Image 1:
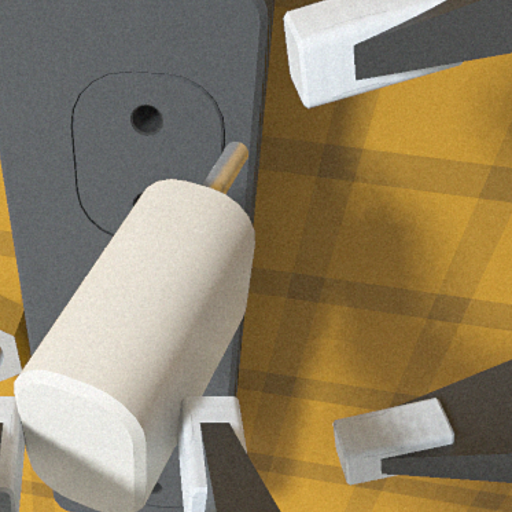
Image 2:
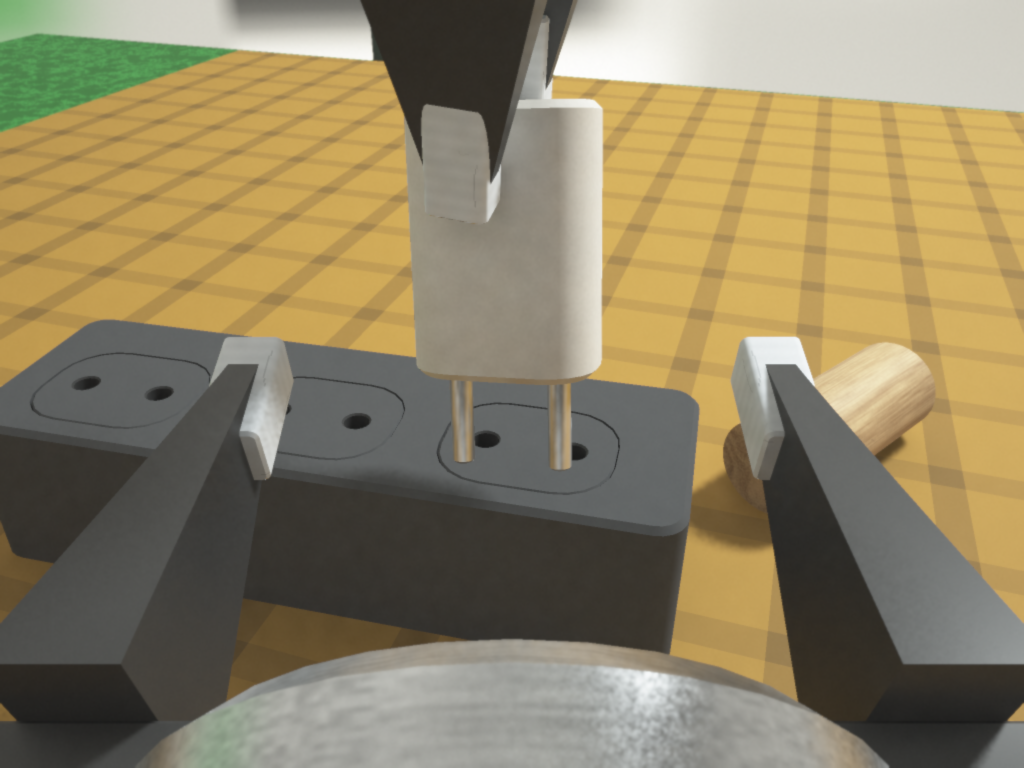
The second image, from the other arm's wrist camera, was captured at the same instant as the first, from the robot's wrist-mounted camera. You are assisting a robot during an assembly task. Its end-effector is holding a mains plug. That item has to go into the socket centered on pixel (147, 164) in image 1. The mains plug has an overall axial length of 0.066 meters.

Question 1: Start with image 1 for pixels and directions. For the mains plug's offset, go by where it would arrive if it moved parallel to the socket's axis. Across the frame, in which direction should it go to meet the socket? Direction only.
left
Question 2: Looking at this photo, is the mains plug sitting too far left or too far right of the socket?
It's sitting too far right.
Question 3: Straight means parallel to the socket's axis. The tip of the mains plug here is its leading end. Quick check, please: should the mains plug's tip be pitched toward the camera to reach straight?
No
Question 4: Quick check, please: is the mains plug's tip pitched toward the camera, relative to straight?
Yes
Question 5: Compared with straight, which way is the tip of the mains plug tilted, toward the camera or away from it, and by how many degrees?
Toward the camera, 8°
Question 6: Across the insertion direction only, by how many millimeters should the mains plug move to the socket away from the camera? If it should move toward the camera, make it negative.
+3 mm
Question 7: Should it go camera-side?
No.
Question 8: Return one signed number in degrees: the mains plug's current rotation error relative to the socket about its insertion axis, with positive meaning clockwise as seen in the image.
3
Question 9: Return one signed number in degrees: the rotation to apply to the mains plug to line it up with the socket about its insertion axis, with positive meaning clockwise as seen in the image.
-3
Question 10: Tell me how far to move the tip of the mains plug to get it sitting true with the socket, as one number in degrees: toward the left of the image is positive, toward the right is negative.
14°
